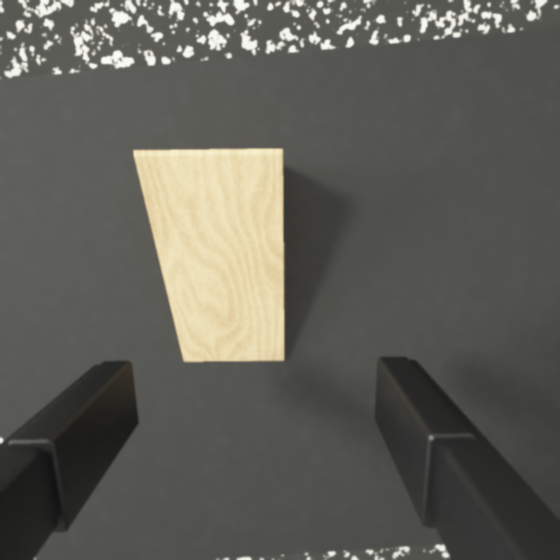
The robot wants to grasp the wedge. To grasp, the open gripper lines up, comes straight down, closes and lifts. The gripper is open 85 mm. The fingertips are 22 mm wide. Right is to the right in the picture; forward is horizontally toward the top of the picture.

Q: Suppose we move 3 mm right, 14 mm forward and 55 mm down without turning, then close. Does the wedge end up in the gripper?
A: No.

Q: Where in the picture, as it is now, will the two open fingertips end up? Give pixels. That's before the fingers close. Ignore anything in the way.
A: (186, 310) and (354, 307)

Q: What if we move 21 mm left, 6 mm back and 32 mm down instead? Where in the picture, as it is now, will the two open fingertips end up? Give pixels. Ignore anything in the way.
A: (121, 367) and (309, 364)

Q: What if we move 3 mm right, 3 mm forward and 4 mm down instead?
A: (149, 380) and (382, 376)

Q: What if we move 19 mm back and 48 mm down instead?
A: (179, 376) and (347, 374)

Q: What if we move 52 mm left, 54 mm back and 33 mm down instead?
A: (67, 458) and (243, 456)

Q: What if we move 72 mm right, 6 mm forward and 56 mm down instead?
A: (320, 324) and (486, 321)

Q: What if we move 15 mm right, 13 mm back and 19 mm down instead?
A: (192, 397) and (396, 394)

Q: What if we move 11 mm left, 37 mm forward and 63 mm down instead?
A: (159, 263) and (324, 260)
